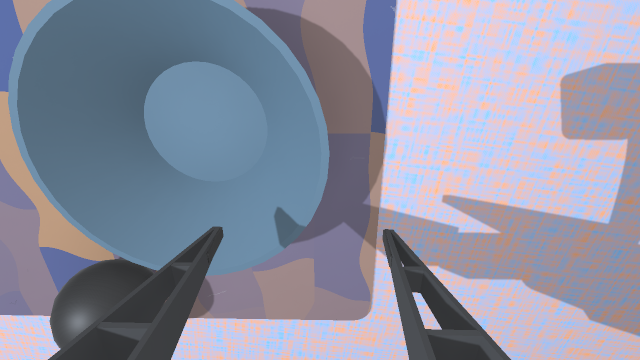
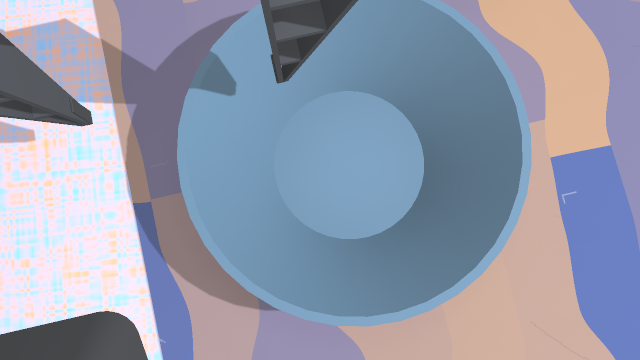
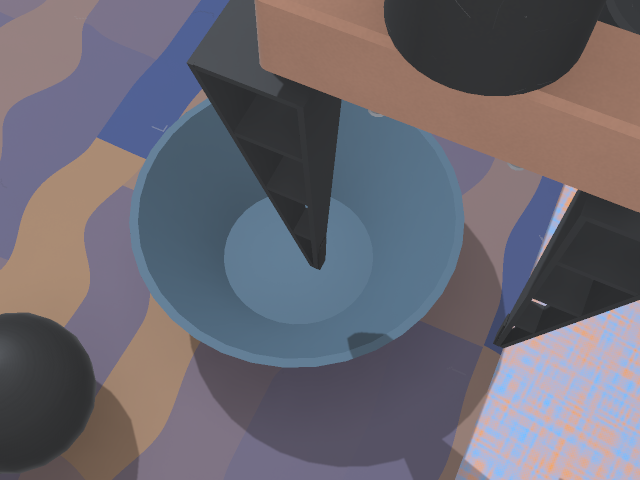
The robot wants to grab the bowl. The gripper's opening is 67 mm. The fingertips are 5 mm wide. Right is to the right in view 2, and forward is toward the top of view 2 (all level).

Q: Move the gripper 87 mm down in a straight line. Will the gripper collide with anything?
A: Yes.
